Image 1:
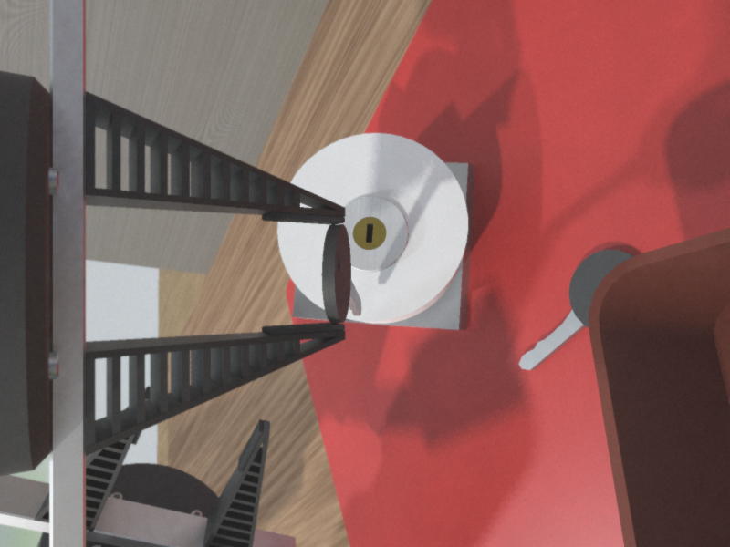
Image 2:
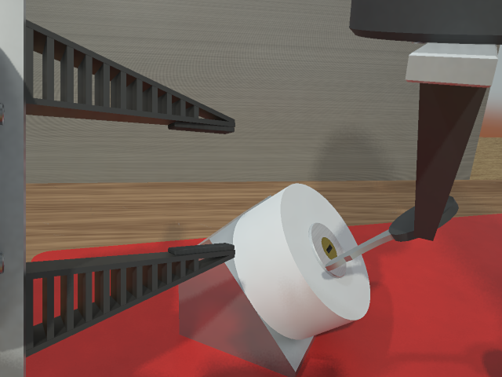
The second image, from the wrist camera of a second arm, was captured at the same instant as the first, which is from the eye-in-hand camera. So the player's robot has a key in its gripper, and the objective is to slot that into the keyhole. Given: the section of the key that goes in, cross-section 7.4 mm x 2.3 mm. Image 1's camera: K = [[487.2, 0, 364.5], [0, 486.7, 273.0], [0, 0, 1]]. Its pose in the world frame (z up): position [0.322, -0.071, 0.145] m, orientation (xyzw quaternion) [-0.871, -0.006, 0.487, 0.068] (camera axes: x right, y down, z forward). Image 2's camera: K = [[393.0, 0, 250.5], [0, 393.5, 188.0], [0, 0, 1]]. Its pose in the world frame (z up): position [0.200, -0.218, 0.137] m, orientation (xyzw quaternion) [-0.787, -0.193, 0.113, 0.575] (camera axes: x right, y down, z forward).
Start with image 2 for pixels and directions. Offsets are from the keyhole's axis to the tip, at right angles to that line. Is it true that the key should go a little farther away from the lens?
Yes

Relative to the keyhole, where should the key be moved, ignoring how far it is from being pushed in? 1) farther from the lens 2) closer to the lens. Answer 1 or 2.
1

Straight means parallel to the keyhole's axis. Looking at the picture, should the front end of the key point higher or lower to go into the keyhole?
higher

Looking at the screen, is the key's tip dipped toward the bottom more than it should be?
Yes

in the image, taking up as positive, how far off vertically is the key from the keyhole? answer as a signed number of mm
-7.5 mm

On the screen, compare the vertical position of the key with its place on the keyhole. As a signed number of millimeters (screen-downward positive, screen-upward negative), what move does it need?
-7.5 mm

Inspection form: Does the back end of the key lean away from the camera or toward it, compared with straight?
The back end leans 11° away from the camera.

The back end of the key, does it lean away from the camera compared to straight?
Yes
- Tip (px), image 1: (358, 311)
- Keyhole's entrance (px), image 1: (369, 233)
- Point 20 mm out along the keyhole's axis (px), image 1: (361, 221)
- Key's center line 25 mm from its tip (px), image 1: (348, 292)
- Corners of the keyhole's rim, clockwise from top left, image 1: (367, 223), (373, 223), (371, 242), (365, 242)
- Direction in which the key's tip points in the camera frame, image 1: [0.12, 0.31, 0.94]
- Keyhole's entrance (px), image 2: (329, 248)
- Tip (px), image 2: (326, 268)
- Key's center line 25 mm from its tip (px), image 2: (378, 241)
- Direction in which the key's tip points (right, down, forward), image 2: [-0.79, 0.51, 0.33]
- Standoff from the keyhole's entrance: 9.0 mm
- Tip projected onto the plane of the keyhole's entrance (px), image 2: (310, 275)
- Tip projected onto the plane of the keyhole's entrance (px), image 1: (362, 312)
